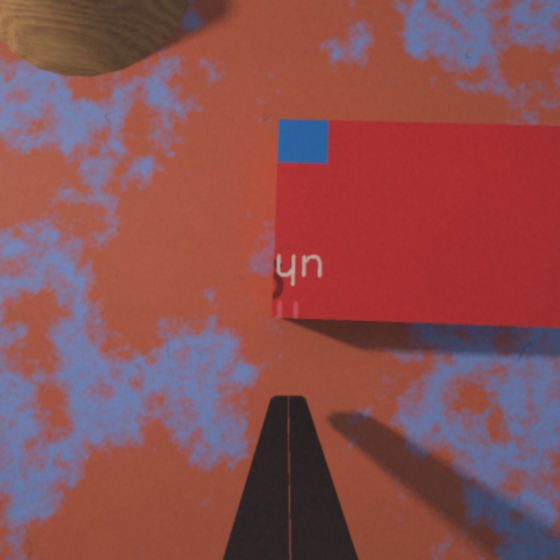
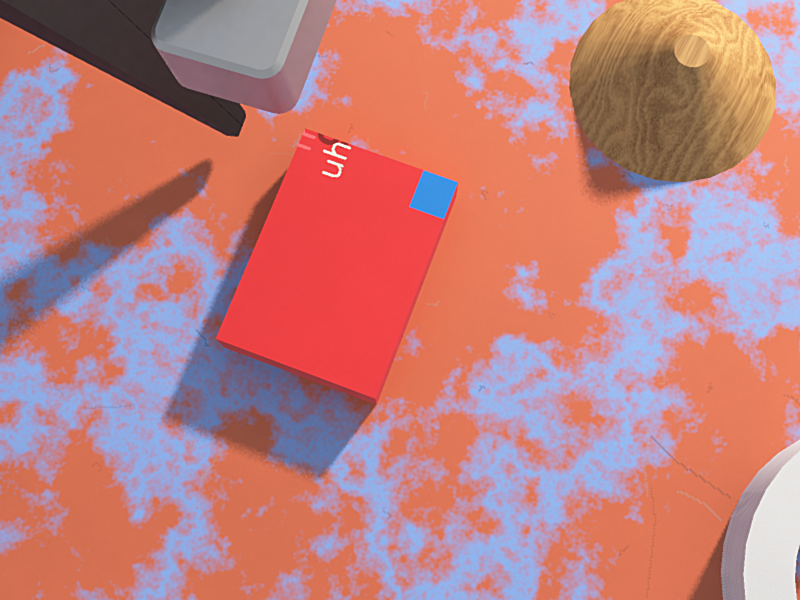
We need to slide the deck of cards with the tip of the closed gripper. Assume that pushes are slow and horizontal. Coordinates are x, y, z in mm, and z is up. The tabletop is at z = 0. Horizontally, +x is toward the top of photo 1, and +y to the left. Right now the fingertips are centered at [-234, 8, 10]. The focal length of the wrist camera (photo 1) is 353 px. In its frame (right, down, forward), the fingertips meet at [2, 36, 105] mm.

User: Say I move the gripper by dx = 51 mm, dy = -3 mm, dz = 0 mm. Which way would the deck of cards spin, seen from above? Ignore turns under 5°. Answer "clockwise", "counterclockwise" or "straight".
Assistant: clockwise

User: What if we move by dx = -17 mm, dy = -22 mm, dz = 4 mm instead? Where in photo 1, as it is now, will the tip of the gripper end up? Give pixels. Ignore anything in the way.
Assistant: [366, 468]

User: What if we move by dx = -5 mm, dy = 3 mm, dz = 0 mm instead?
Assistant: [278, 417]

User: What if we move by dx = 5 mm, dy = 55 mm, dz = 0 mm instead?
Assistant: [104, 383]
